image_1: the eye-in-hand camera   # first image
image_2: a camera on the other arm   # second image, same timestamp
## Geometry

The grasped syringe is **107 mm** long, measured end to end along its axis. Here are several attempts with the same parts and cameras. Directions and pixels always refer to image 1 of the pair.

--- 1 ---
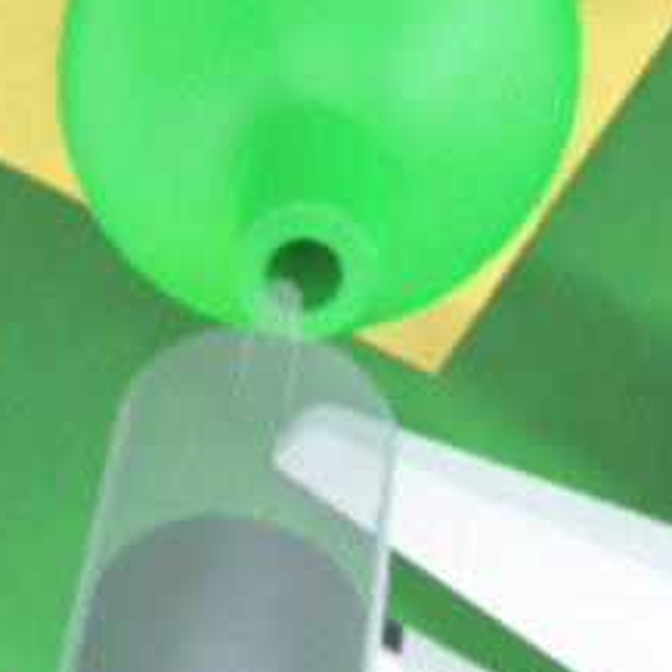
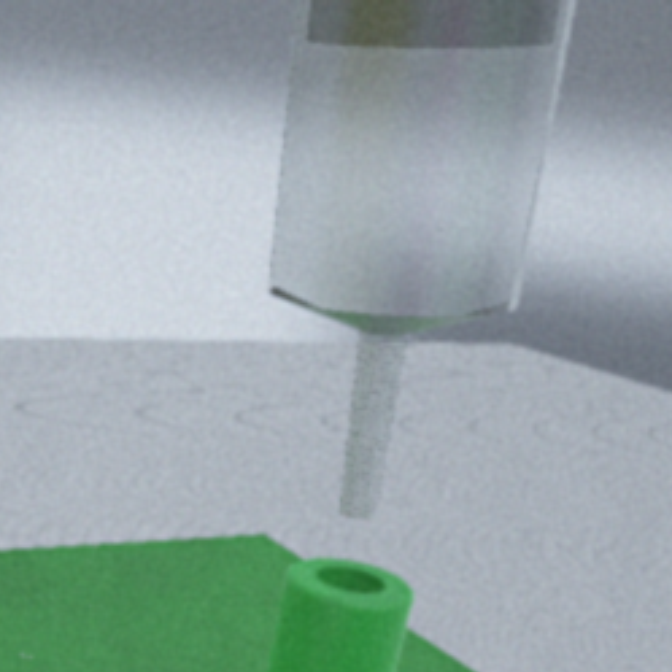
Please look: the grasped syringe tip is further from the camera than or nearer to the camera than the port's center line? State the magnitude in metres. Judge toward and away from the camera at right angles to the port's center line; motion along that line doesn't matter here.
0.0012 m nearer
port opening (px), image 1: (302, 275)

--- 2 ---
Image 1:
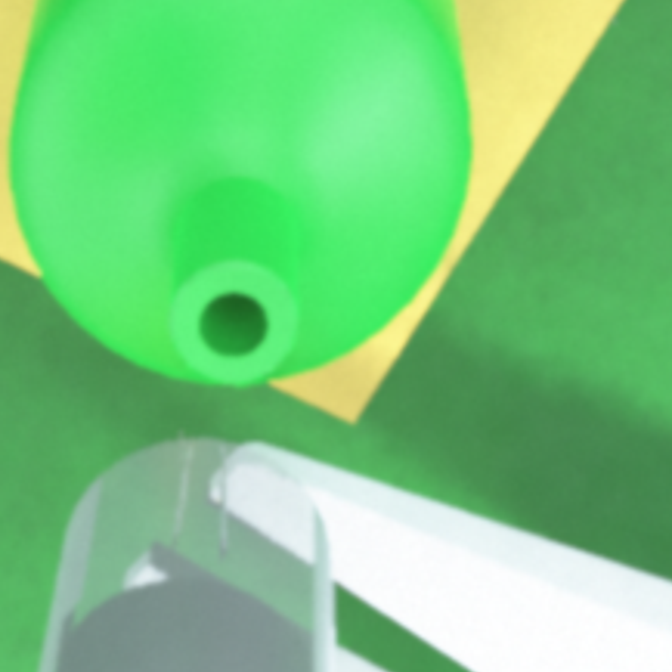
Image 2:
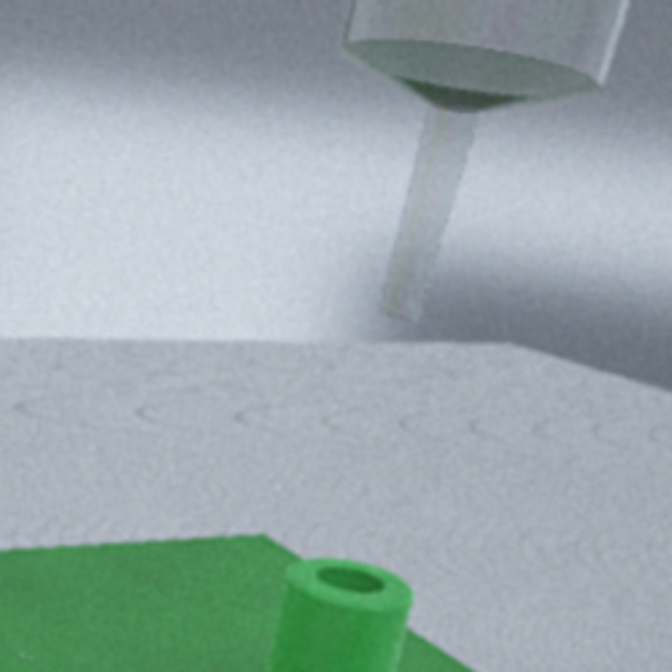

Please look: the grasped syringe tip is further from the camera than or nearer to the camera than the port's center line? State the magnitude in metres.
0.0008 m nearer
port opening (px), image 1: (233, 325)

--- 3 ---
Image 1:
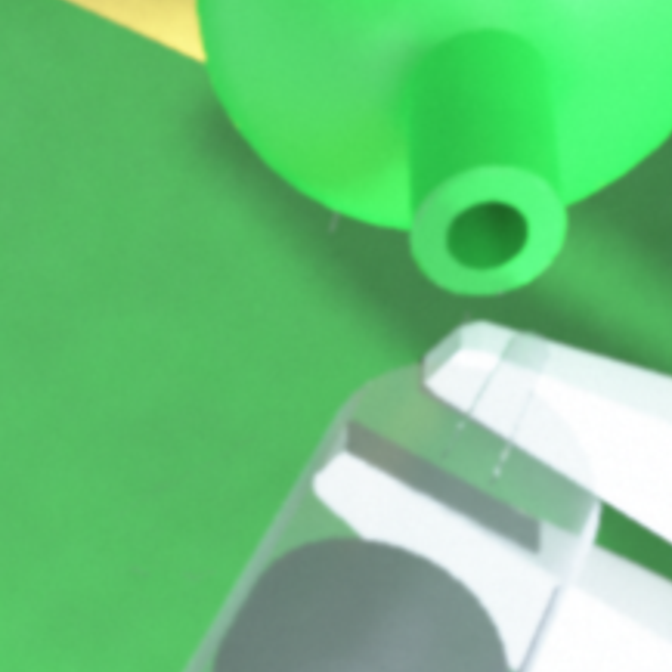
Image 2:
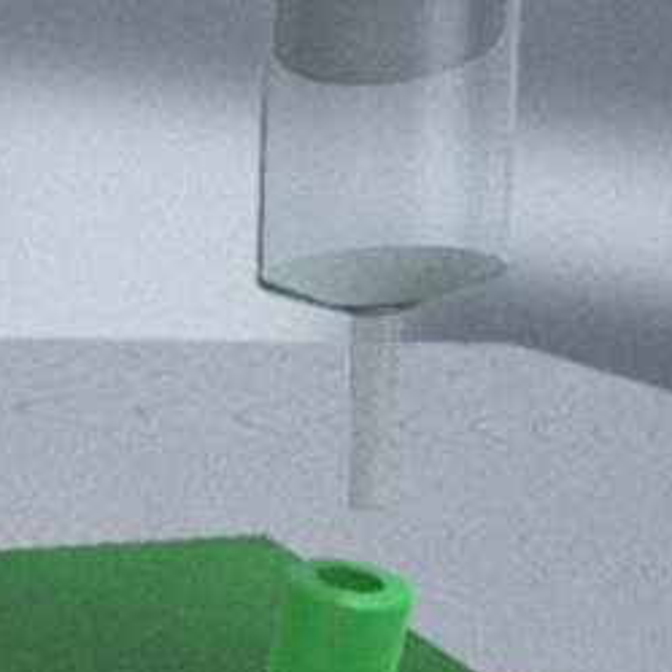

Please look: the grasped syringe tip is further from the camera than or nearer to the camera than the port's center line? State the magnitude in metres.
0.0046 m further
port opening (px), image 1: (487, 235)

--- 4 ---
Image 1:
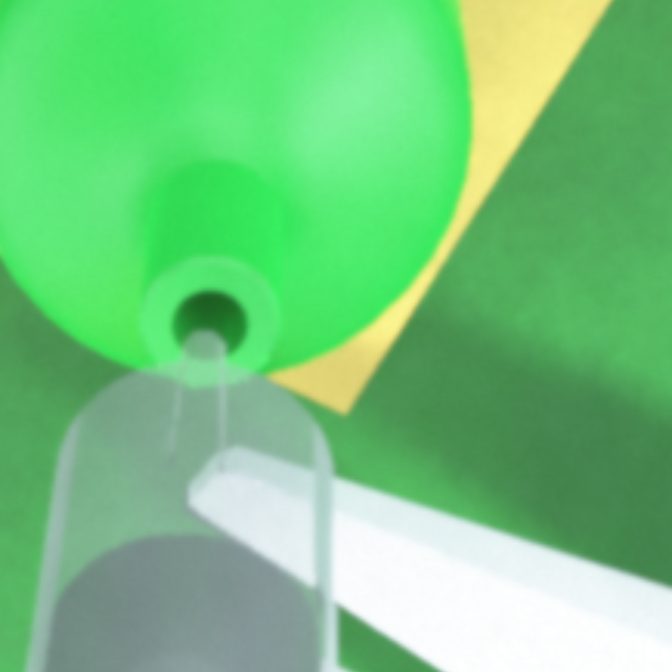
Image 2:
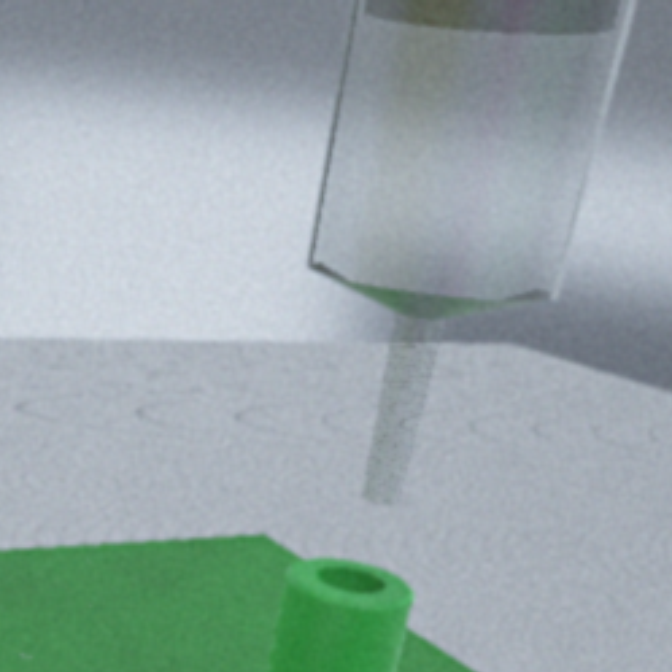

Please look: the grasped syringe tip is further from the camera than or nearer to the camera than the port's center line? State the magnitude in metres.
0.0022 m nearer
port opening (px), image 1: (209, 325)
